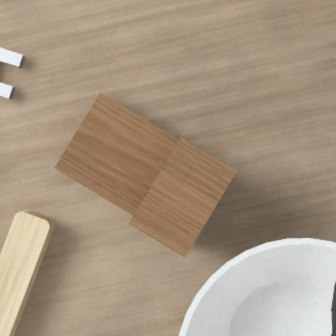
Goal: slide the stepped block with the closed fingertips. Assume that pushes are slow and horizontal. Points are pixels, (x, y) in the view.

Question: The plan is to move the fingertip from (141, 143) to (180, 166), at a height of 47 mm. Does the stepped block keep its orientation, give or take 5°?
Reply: No.

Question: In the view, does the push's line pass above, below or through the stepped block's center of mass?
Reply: Above it

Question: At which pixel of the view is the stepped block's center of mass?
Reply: (161, 181)

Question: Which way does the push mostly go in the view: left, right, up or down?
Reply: right
